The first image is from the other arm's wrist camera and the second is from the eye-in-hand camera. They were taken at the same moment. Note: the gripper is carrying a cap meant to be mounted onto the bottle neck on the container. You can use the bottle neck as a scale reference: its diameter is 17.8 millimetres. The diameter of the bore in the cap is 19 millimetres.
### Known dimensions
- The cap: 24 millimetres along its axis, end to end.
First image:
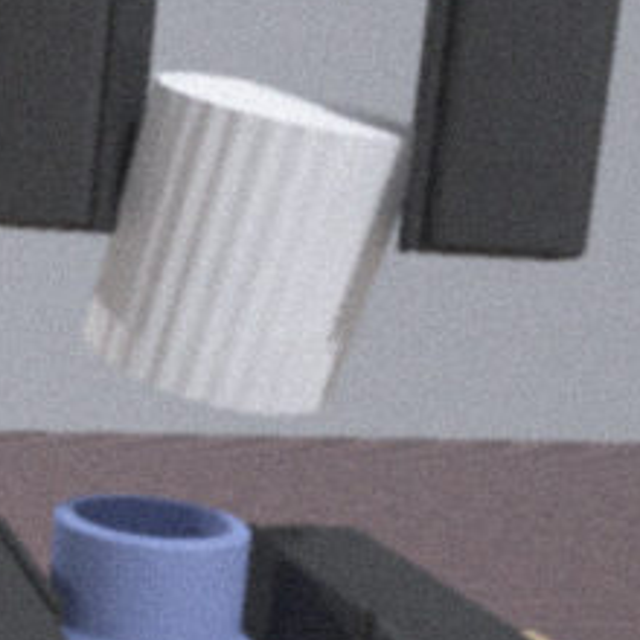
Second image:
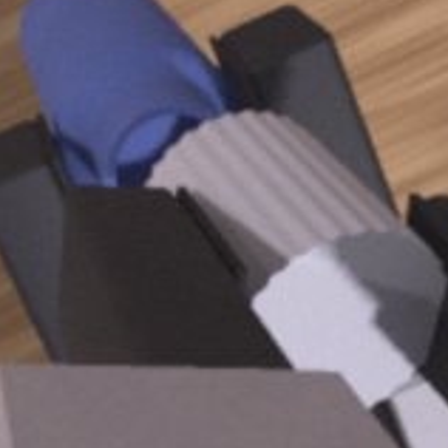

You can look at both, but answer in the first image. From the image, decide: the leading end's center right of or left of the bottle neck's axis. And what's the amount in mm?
Right, 3.4 mm
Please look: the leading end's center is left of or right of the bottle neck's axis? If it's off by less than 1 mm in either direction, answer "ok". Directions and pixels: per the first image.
Right
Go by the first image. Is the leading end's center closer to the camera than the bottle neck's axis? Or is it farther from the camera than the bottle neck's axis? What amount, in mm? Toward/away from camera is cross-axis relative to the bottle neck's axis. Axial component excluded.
Farther, 1.8 mm
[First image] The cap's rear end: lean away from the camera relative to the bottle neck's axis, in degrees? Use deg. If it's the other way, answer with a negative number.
-11
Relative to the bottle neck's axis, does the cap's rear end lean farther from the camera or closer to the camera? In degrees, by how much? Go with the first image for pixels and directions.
Closer, 11 degrees
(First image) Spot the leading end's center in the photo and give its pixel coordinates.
(204, 361)
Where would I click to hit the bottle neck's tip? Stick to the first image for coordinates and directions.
(150, 517)
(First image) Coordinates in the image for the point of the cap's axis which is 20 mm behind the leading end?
(272, 151)
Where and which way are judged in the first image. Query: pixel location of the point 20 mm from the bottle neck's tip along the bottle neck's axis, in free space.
(170, 306)
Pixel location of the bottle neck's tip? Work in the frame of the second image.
(173, 170)
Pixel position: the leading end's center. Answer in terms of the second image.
(231, 199)
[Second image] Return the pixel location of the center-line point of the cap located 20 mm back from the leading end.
(321, 304)
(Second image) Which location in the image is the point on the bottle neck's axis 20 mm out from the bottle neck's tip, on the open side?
(213, 234)
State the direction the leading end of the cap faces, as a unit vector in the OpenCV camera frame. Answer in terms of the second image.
[-0.24, -0.41, 0.88]
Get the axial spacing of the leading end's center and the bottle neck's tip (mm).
15.0 mm
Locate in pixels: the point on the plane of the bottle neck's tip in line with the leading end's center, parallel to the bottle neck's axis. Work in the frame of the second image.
(200, 154)
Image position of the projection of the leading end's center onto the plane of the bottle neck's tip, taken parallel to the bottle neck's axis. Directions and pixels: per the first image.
(188, 517)
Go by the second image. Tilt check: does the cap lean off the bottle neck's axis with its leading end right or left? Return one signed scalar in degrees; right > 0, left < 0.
-12
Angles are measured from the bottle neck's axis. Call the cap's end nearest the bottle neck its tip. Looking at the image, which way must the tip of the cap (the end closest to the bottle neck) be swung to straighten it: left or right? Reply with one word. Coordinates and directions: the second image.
right
